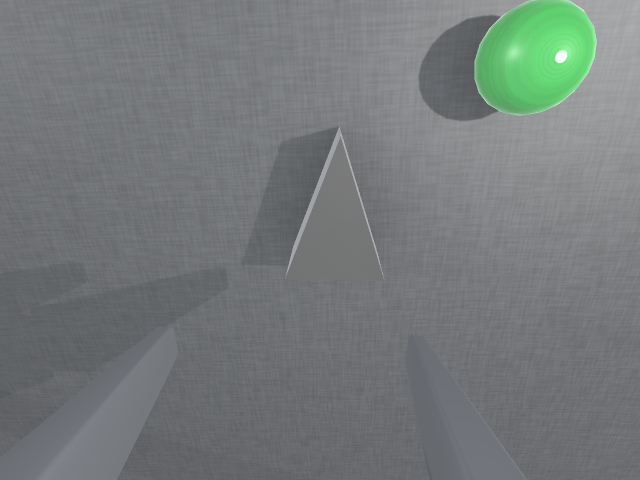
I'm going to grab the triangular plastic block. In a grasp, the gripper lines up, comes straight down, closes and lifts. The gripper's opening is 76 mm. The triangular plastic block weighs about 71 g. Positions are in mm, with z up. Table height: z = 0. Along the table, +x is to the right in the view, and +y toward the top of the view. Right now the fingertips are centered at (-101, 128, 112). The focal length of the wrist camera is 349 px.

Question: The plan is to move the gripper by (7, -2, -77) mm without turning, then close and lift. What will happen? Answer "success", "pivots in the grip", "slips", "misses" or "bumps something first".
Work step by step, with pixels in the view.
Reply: Open fingertips: (249, 247) and (392, 251)
Their height above the table: 35 mm
Way in: clear.
The fingers overlap it by 6 mm from their tips.
Width at the pads: 46 mm
Once gripped, the pads press on it about 20° from head-on.
Weight: about 71 g
Center of mass: (336, 222), 10 mm horizontally from the middle of where it's gripped
The pads can hold that.
Answer: success

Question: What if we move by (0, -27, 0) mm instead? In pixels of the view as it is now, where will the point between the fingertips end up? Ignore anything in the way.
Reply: (292, 402)

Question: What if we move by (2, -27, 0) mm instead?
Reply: (299, 403)
